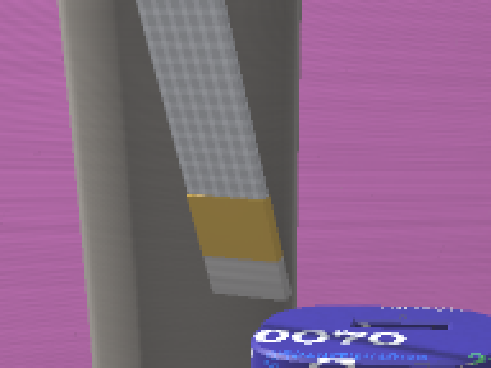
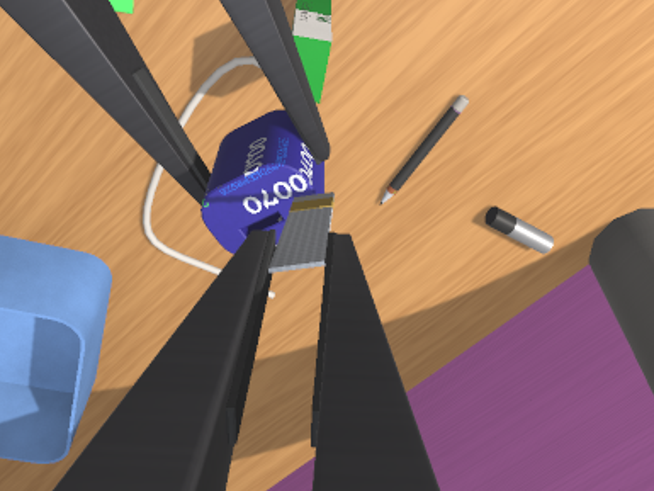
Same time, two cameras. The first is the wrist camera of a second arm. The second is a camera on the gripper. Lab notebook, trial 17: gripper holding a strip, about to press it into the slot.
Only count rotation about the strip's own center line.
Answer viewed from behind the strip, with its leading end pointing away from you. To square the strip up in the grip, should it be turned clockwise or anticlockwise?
clockwise
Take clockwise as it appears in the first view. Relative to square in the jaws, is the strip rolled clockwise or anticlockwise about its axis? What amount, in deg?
10° anticlockwise
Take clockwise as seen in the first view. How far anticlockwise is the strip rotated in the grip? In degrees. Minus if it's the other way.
10
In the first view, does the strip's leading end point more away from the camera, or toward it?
away
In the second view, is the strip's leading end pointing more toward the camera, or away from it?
away
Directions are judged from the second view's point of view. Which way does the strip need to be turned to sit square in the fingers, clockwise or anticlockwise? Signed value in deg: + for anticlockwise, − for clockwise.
-10
